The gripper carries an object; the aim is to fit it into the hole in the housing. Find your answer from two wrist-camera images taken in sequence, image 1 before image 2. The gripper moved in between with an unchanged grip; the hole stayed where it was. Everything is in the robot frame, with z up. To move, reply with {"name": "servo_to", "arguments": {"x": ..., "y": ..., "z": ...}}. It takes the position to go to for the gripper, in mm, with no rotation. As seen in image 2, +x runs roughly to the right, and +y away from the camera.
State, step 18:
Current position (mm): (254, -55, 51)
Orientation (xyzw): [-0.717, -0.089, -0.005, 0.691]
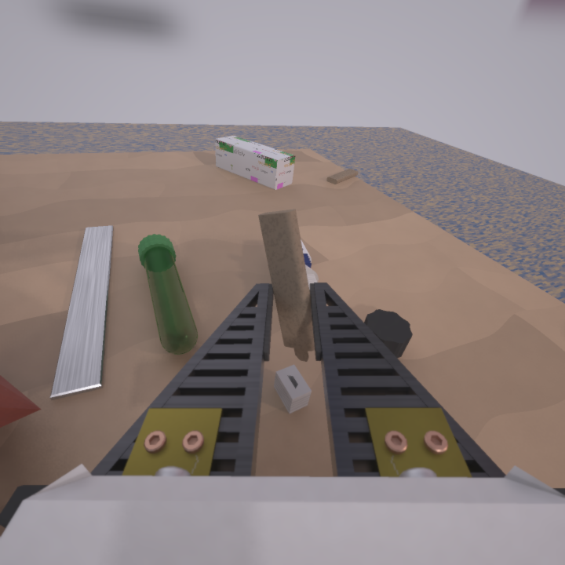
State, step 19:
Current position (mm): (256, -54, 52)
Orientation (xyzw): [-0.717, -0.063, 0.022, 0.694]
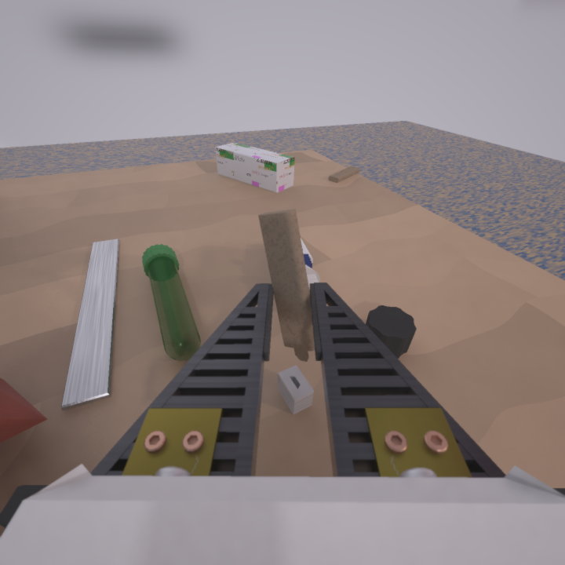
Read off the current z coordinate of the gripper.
52

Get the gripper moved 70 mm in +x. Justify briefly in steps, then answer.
Now at (256, -54, 52)
Move by (70, 0, 0)
x: 256 + 70 = 326
y: -54 + 0 = -54
z: 52 + 0 = 52
Answer: {"name": "servo_to", "arguments": {"x": 326, "y": -54, "z": 52}}

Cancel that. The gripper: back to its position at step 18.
{"name": "servo_to", "arguments": {"x": 254, "y": -55, "z": 51}}
